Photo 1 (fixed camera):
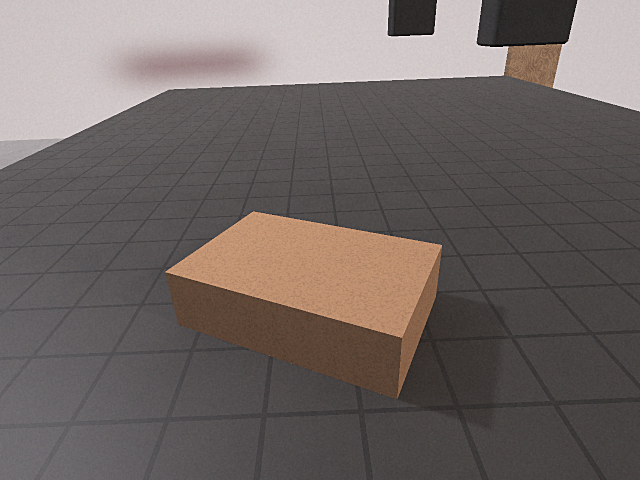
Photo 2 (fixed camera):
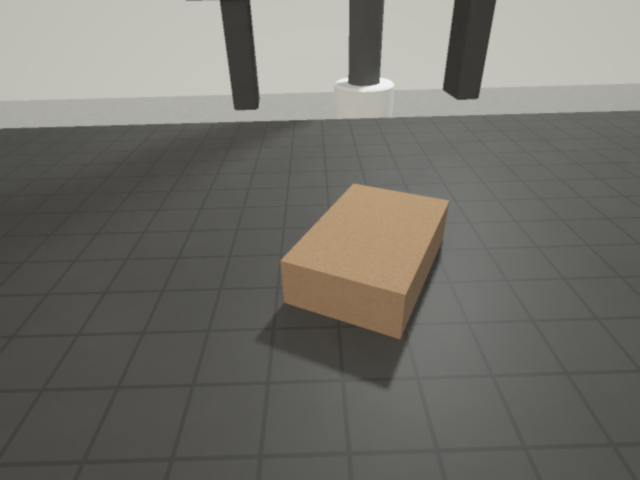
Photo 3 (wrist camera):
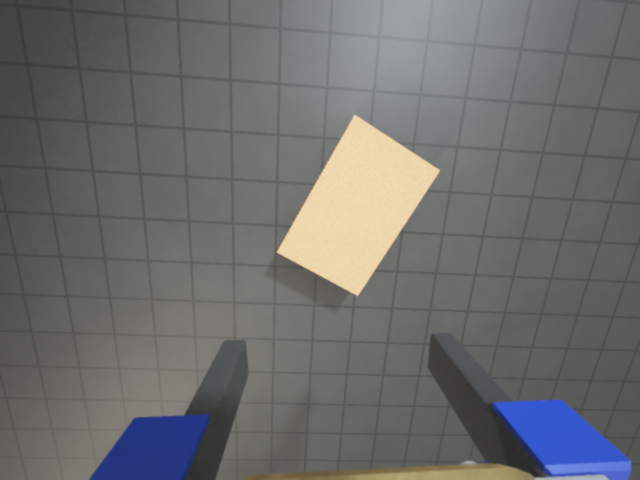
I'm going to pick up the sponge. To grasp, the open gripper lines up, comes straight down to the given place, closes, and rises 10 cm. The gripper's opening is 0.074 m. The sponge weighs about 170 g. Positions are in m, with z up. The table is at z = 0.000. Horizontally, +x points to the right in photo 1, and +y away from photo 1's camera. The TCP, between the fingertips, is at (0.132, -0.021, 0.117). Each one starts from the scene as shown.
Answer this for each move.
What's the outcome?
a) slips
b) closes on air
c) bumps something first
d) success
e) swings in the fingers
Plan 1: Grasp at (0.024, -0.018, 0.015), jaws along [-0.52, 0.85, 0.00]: a
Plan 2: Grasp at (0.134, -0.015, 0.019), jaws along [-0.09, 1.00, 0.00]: a
